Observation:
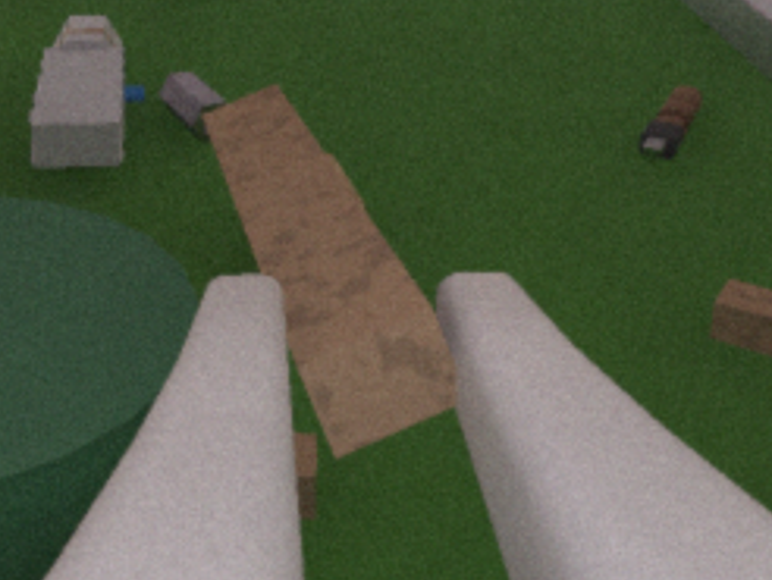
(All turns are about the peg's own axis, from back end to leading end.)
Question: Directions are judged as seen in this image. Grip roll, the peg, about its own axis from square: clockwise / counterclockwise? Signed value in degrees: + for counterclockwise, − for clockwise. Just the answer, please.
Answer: 21
